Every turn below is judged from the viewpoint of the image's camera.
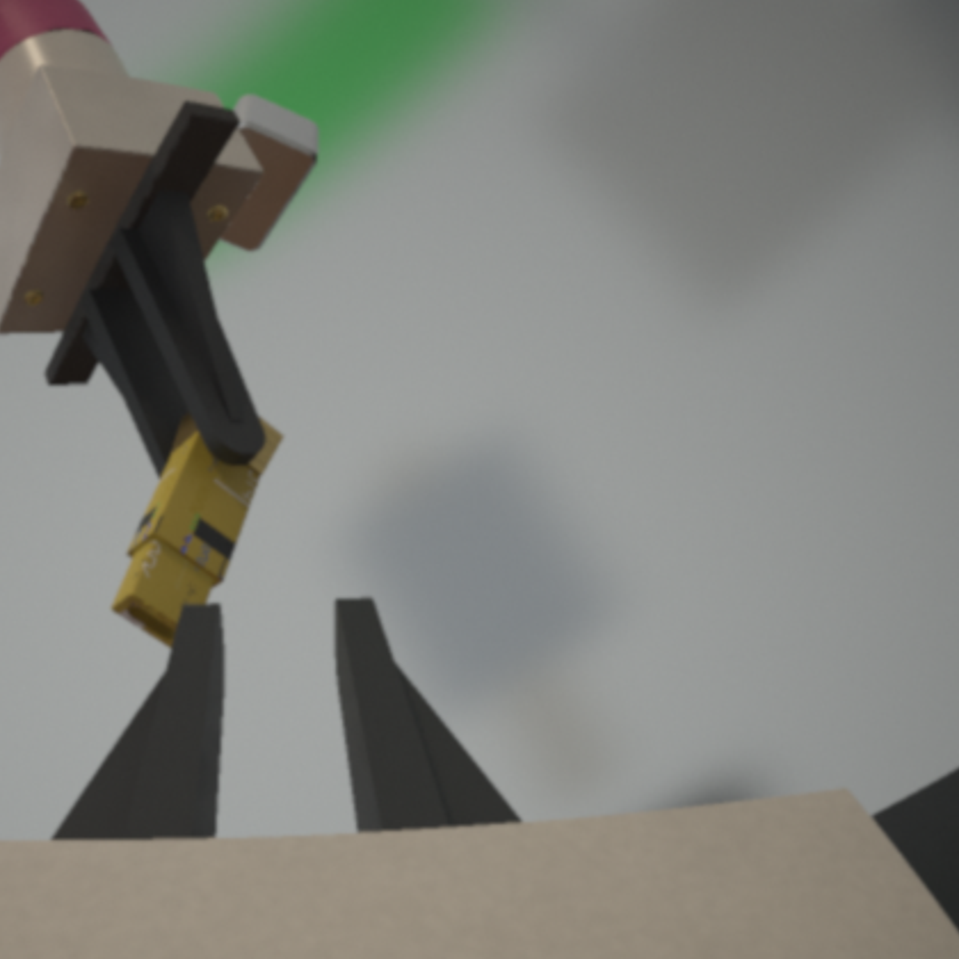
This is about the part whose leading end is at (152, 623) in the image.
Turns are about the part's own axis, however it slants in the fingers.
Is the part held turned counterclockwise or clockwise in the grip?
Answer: clockwise
